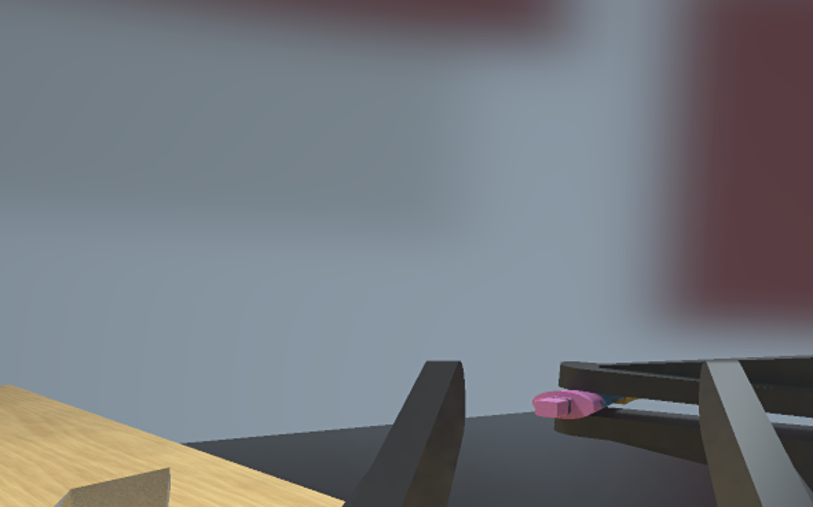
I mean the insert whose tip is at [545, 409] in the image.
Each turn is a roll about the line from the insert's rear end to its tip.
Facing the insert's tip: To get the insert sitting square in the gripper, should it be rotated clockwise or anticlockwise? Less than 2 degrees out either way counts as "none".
Clockwise
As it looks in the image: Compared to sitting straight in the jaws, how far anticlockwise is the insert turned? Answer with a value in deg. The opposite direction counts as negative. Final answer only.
4
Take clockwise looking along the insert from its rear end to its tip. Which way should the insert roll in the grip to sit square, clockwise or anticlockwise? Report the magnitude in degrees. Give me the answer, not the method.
Anticlockwise, 4 degrees
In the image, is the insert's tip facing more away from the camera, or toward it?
Toward
